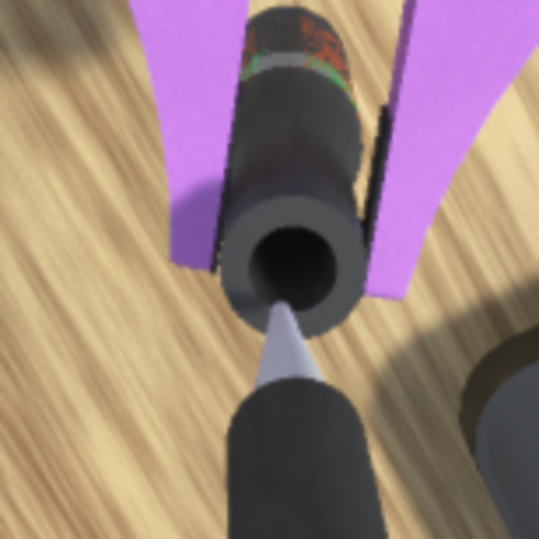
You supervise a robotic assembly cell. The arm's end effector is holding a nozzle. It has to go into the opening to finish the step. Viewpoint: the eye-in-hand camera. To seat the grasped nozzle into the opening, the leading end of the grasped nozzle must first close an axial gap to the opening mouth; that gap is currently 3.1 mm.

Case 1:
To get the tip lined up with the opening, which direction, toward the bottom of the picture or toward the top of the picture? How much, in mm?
Up, 3.7 mm
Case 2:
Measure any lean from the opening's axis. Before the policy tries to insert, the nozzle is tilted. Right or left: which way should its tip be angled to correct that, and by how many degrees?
Right, 2 degrees
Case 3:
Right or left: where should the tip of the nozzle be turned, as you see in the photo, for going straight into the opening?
right
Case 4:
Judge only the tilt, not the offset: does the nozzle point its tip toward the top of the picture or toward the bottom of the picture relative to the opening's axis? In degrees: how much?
0 degrees
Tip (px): (280, 310)
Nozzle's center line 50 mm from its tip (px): (298, 461)
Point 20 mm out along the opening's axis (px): (294, 317)
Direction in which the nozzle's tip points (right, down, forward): [-0.07, -0.34, 0.94]
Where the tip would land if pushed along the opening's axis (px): (280, 303)
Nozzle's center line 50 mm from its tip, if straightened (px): (280, 461)
